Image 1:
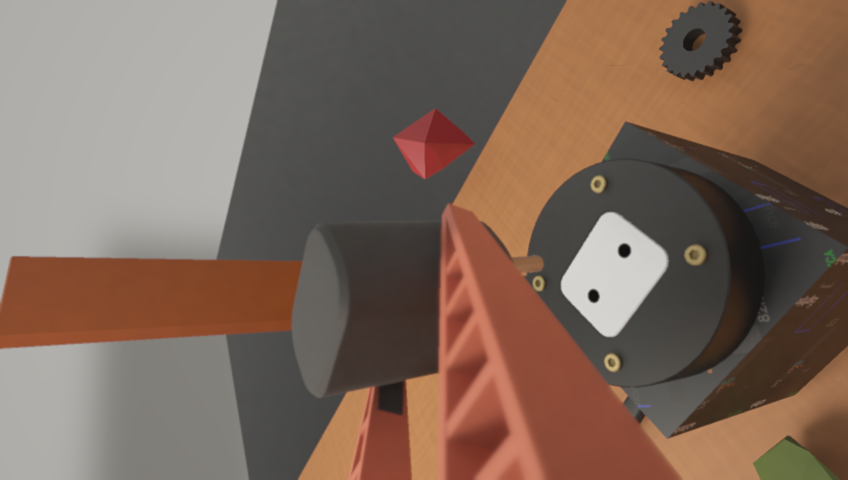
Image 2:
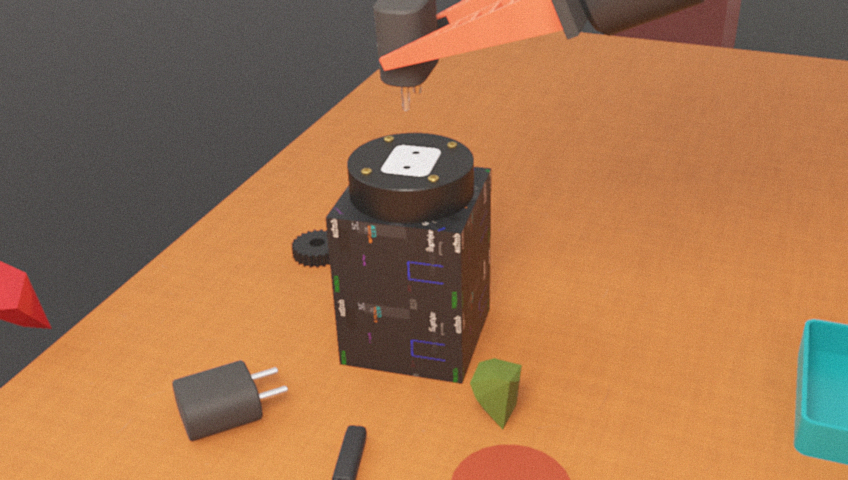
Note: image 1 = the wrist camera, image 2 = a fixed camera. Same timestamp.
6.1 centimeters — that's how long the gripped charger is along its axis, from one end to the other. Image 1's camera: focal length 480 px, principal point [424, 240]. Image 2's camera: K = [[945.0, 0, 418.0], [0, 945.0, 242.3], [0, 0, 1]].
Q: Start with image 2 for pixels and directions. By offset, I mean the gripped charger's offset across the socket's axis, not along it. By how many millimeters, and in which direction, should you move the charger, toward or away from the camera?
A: 4 mm away from the camera
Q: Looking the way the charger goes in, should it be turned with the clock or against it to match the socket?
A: Against it
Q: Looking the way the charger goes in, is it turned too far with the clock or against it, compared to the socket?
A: With it
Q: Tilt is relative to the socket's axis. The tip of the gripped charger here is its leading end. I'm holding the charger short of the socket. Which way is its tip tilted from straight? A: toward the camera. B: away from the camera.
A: B
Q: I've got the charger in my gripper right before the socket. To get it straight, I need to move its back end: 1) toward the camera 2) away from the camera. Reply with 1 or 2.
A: 2
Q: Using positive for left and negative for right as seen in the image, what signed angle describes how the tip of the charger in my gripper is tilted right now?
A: -2°
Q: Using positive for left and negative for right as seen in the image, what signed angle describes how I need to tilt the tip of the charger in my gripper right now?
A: 2°
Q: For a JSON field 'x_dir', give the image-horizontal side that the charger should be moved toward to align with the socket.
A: left
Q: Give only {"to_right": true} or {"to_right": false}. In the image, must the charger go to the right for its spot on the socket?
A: {"to_right": false}
